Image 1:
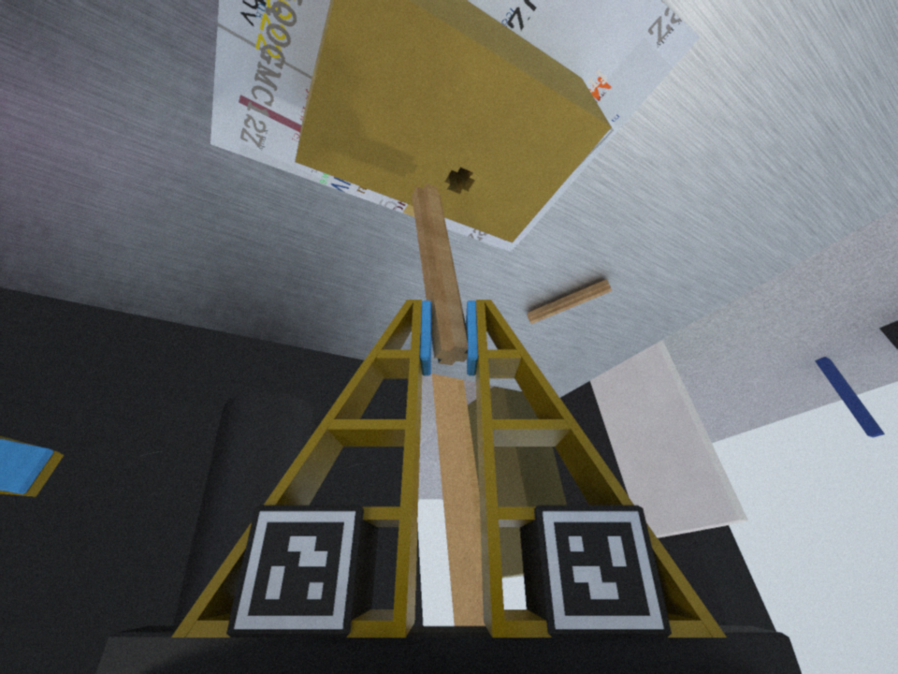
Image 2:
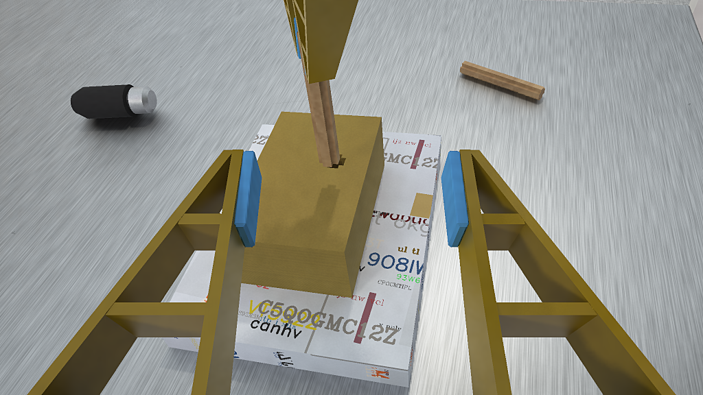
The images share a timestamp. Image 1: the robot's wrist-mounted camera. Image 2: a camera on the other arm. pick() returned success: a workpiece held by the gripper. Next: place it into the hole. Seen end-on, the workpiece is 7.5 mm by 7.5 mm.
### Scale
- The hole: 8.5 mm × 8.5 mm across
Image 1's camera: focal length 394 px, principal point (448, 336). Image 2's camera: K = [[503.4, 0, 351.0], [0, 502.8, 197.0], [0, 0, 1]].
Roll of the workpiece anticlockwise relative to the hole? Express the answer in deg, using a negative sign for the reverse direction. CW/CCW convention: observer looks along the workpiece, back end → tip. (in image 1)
1
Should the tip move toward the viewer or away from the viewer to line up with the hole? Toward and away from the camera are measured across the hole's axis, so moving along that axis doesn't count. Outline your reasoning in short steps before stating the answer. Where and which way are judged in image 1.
Image 1: tip at (426, 195), hole at (459, 181)
Image 2: tip at (329, 160), hole at (334, 160)
Let g be the gap along the axis, d the offset away from image 1's camera, and s the offset to the right in image 1
s ≈ -10.7 mm
In image 1 it looks 1.7 mm out along the axis: 0.59 g + 0.81 d + 0.06 s = 1.7
In image 2 it looks -1.9 mm across the axis (right is positive): 0.96 d - 0.28 s = -1.9
Solving: g = 11.0 mm, d = -5.1 mm
Answer: Away
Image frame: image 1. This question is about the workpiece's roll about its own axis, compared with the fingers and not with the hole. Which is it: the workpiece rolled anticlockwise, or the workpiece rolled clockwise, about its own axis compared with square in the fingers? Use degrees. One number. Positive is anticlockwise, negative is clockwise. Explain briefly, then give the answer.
Across its tip, its midline runs from (414, 191) to (437, 199)
Square in the fingers, that would run from (413, 196) to (438, 194)
So it's rolled about 28° clockwise
Answer: -28
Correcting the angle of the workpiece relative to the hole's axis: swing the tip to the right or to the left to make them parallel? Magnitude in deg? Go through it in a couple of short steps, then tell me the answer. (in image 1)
Tip at (426, 195)
50 mm back along its center line: (450, 341)
If it were straight, that would be at (442, 340)
The difference has a component of 8.0 px to the right
At about 4.54 px/mm, that's 8.0 / 4.54 = 1.8 mm
Its back end leans asin(1.8 / 50) = 2° that way, so its tip points to the left
Answer: 2 degrees right
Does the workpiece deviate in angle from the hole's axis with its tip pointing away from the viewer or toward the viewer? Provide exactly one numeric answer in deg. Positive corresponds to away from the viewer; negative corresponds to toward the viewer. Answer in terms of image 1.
-1
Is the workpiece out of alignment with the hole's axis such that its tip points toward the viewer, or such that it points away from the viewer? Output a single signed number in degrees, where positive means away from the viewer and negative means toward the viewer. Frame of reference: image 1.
-1
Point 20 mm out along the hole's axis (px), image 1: (468, 224)
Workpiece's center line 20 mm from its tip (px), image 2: (323, 118)
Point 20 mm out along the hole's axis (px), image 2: (328, 123)
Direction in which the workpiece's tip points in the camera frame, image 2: [0.09, 0.72, 0.69]
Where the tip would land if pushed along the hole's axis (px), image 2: (333, 180)
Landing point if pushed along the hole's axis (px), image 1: (423, 172)
